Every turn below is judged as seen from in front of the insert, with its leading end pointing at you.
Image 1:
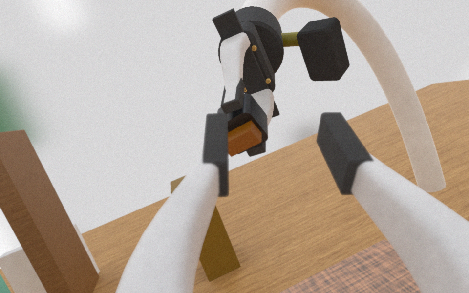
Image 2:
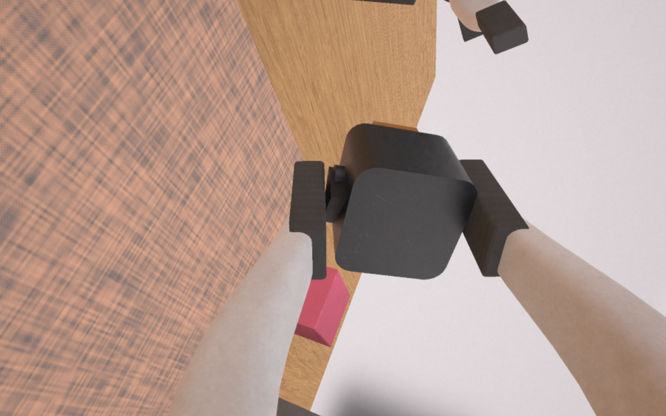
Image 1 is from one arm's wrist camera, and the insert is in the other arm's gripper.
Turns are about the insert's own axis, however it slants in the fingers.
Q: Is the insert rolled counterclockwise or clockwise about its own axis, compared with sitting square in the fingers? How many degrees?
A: 11 degrees counterclockwise

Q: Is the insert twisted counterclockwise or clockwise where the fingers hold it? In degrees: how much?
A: 11 degrees counterclockwise
